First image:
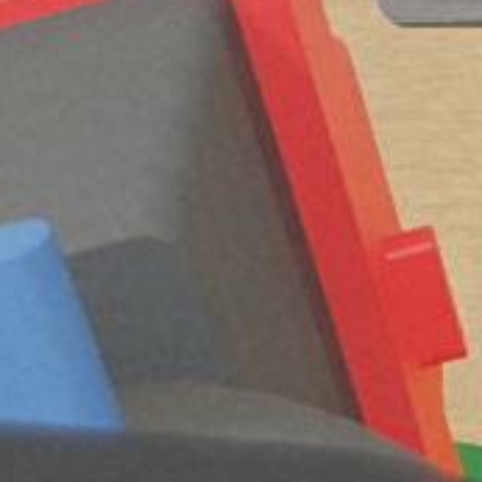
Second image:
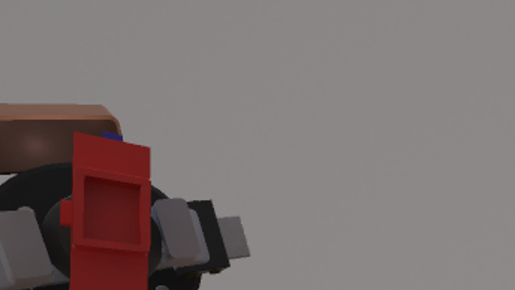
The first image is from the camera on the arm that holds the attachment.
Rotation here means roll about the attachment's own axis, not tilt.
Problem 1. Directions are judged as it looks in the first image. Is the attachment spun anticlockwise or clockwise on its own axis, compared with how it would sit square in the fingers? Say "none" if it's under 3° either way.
anticlockwise
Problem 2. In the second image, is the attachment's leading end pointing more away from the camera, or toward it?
toward
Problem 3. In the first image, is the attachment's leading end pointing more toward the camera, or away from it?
away
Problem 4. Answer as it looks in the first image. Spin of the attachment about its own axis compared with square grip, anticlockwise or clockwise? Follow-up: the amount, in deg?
anticlockwise, 16°
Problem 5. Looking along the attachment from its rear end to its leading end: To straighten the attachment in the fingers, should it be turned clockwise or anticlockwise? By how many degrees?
clockwise, 16°
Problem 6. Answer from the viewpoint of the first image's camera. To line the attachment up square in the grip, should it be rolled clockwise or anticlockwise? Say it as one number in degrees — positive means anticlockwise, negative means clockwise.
-16
